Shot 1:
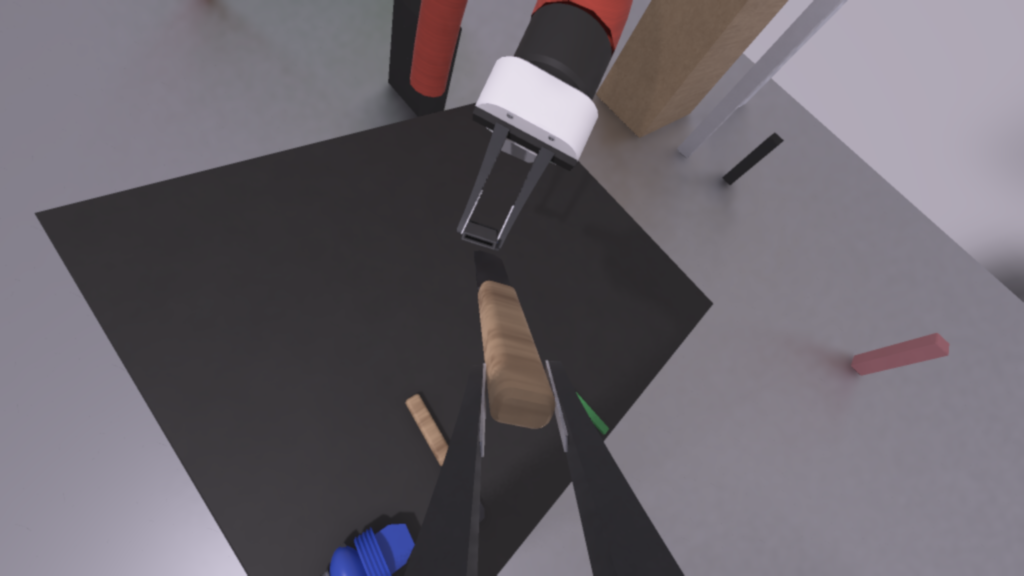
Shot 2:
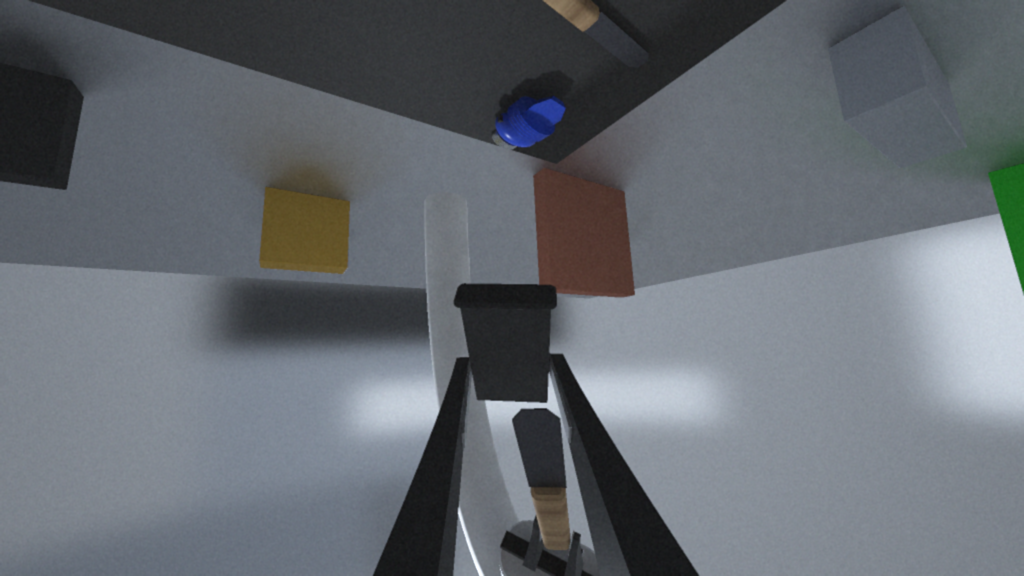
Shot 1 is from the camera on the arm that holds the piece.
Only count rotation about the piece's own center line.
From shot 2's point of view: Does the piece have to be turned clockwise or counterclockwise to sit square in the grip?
clockwise

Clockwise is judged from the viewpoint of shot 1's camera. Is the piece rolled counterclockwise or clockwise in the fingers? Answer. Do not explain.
clockwise

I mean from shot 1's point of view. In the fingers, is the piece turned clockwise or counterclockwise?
clockwise

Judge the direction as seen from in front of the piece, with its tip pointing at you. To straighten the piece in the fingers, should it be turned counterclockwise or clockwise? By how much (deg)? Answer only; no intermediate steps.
clockwise, 21 degrees
